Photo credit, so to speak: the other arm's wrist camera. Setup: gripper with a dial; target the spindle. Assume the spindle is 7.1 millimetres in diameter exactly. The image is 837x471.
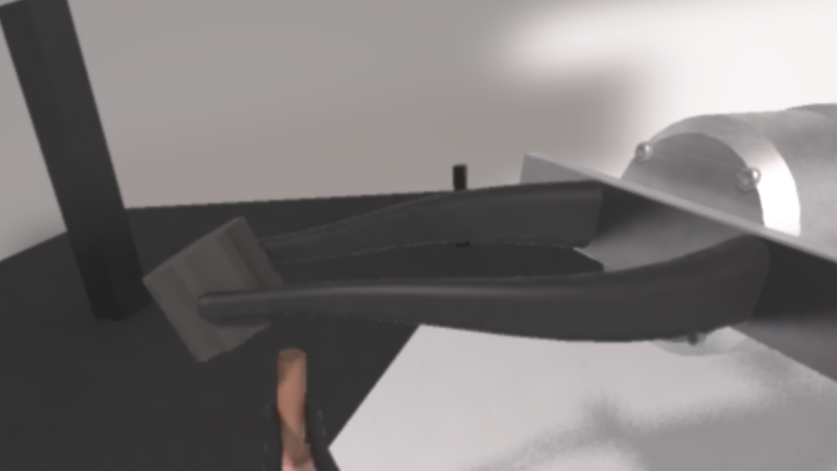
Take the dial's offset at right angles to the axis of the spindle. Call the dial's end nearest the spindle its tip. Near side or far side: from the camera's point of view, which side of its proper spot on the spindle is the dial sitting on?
Near side
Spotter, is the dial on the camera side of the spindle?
Yes
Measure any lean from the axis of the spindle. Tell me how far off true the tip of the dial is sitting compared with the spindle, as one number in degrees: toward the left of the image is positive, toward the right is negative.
-31°
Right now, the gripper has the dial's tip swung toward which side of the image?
Right
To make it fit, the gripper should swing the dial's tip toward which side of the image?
Left
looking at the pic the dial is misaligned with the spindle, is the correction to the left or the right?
to the right
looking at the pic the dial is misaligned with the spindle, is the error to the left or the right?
to the left
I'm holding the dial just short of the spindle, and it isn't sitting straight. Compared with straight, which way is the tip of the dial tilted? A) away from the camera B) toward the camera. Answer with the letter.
B
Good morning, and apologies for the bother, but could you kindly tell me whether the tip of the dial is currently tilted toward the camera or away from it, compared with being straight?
Toward
